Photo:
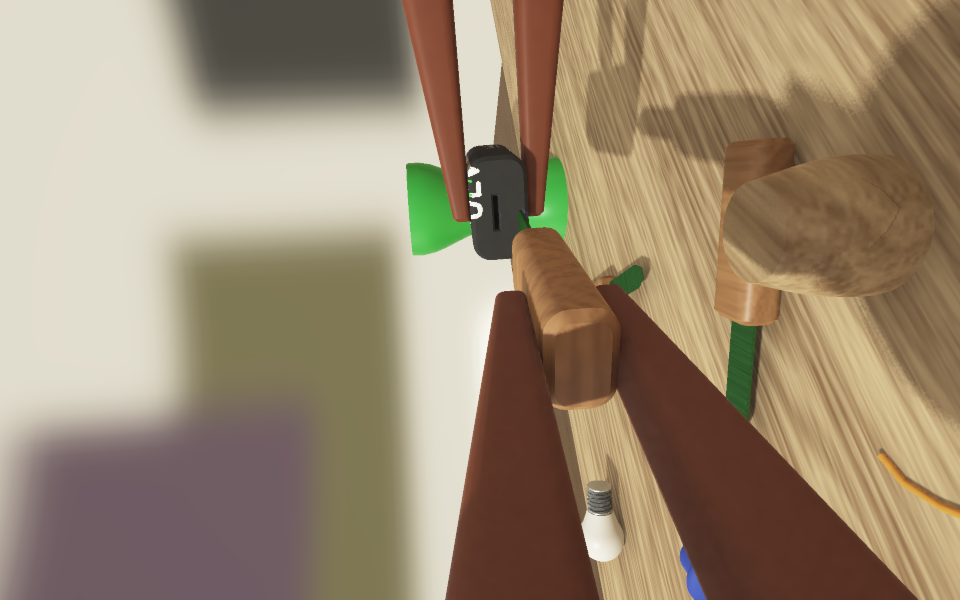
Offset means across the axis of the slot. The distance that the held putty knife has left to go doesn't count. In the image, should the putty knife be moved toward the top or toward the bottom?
Top
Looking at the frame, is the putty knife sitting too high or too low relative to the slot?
Too low
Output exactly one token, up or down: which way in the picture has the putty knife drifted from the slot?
down
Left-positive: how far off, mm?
-7.6 mm
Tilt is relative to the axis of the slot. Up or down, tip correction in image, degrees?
Down 2°
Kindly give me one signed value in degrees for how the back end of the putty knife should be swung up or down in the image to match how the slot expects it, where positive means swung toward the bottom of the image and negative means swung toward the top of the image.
-2°
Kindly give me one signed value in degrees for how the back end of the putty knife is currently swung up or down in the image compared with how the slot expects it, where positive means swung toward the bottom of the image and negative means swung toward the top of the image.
+2°
